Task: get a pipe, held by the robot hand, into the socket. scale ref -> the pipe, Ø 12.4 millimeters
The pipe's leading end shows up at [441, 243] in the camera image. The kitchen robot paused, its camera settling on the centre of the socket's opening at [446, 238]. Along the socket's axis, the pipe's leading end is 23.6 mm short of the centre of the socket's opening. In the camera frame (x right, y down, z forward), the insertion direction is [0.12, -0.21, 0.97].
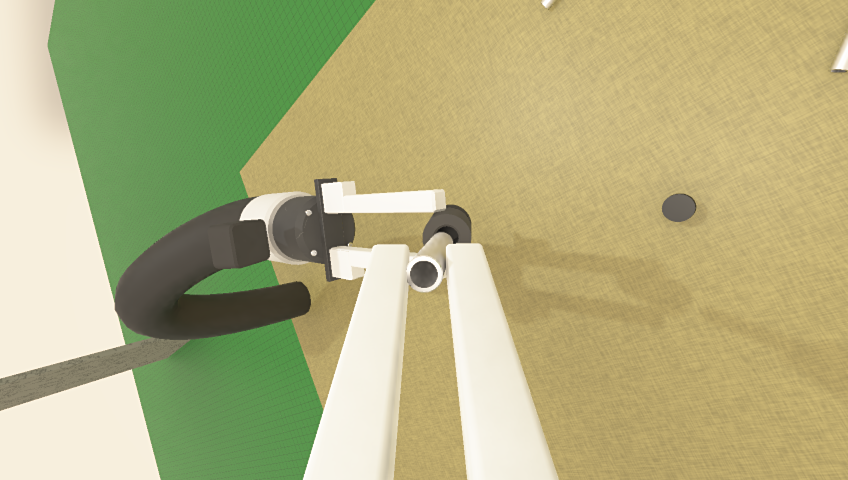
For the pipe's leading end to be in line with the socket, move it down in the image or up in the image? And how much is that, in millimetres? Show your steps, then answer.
Tip at [441, 243], socket at [446, 238]
Gap along the axis ≈ 23.6 mm
Pushed straight in, it lands at [444, 234]
Its miss has a component of 3.8 px up in the image
Scale that way ≈ 1.61 px/mm
Offset = 3.8 / 1.61 = 2.4 mm
Final answer: Down, 2.4 mm
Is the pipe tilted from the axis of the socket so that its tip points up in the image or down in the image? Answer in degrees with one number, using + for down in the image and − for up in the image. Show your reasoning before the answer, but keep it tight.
Tip at [441, 243]
50 mm back along its center line: [433, 258]
If it were straight, that would be at [432, 272]
The difference has a component of 13.3 px up in the image
At about 2.32 px/mm, that's 13.3 / 2.32 = 5.7 mm
Its back end leans asin(5.7 / 50) = 7° that way, so its tip points down in the image
Final answer: 7
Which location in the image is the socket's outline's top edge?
[446, 226]
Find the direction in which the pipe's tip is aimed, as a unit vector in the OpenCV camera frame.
[0.11, -0.10, 0.99]
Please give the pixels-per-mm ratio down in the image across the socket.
1.6
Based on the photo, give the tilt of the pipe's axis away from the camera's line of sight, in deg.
8°
